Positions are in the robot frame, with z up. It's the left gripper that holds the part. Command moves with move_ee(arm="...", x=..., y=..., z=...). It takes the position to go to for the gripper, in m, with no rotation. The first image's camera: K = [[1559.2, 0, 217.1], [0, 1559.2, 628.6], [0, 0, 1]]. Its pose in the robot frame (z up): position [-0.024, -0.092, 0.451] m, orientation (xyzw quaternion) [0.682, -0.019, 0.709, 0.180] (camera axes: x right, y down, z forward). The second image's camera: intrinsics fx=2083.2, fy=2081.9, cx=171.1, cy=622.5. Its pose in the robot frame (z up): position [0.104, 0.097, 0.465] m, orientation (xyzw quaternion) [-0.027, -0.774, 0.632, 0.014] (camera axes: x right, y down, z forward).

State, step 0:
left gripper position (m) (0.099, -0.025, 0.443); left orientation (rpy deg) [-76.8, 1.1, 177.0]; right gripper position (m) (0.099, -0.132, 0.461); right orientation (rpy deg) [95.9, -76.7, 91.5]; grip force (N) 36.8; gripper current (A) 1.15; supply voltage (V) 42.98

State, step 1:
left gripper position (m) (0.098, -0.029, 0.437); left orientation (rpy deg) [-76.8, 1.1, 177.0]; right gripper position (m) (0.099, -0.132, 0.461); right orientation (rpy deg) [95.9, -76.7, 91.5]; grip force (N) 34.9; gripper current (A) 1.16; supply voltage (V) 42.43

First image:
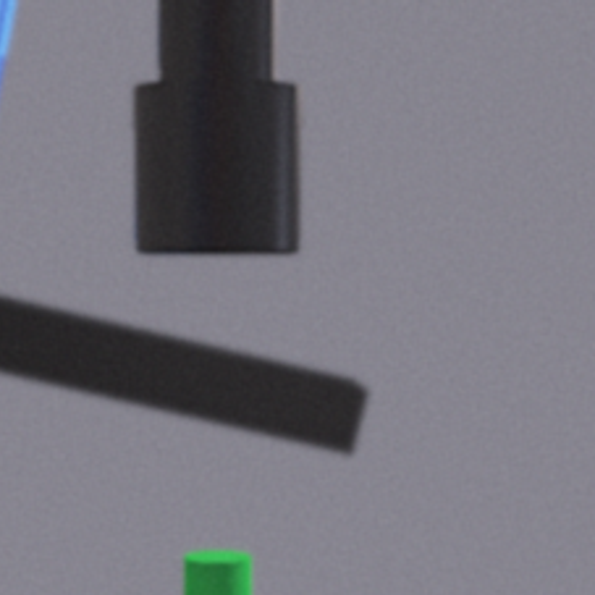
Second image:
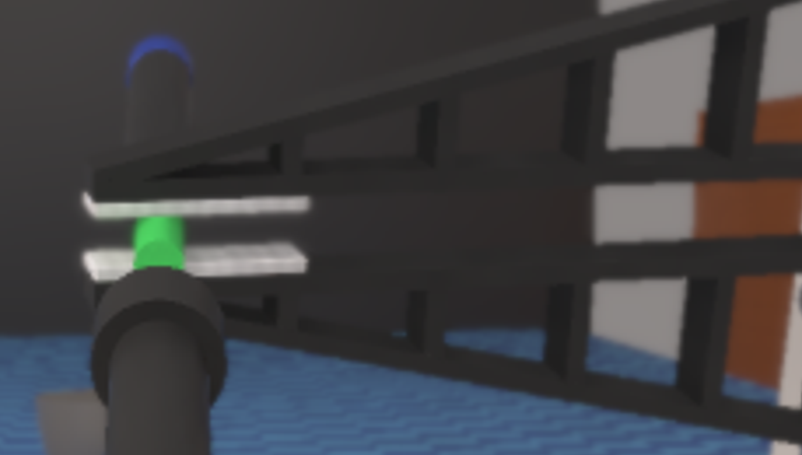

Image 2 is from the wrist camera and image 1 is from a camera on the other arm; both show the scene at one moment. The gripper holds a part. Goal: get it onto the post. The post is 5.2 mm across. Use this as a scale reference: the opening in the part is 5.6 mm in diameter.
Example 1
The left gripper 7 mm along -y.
move_ee(arm="left", x=0.098, y=-0.036, z=0.437)
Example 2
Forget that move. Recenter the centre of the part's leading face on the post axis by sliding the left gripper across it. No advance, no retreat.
move_ee(arm="left", x=0.098, y=-0.029, z=0.437)
